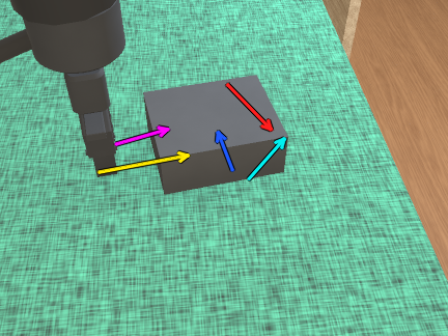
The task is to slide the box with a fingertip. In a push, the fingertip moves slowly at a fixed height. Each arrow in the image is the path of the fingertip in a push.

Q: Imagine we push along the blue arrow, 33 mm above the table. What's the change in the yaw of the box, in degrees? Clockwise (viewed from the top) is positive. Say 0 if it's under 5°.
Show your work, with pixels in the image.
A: The push goes from (232, 170) to (218, 132).
In the image, it goes mostly up.
The center of mass is at (212, 131). Projected to the push's height, it's at (212, 121).
The push's line passes through the center of mass.
Pushing up, through the center of mass, slides it with almost no turn.
Answer: 0
